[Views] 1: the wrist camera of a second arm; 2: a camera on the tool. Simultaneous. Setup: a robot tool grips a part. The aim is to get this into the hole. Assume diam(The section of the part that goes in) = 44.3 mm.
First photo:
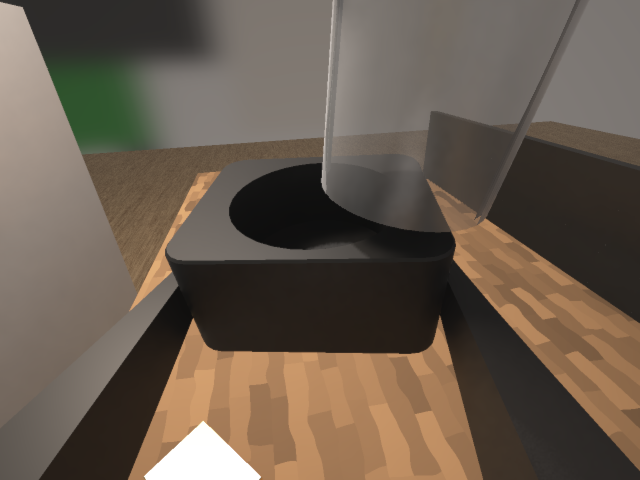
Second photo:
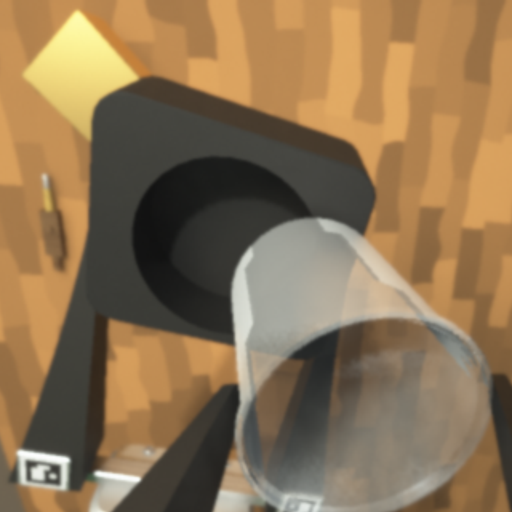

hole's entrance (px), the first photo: [315, 197]
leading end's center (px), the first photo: [401, 189]
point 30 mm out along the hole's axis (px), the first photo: [306, 87]
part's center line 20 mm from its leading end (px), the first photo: [421, 112]
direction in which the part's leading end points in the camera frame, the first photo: [-0.09, 0.83, 0.54]
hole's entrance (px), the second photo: [229, 254]
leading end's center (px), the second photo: [310, 295]
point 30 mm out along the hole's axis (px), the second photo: [216, 305]
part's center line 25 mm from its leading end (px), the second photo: [329, 338]
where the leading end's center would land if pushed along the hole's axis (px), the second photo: [310, 289]
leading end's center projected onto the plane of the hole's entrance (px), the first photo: [400, 201]
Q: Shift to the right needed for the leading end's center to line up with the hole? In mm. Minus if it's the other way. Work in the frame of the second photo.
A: -23
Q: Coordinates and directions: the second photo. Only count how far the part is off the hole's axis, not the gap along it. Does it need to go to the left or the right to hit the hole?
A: left
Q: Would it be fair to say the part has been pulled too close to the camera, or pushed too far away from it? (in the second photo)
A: pushed
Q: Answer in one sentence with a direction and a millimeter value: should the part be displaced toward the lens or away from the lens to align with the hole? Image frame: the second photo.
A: It should be displaced 8 mm toward the lens.
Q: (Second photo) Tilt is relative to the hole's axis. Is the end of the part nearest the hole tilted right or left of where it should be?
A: left
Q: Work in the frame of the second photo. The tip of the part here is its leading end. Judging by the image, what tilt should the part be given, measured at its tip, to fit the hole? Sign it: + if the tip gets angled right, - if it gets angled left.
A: 9.2°
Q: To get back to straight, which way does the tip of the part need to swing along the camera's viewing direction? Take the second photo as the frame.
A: Toward the camera
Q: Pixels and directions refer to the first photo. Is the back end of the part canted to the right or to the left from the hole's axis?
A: right
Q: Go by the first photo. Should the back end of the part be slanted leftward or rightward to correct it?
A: It should be slanted leftward.
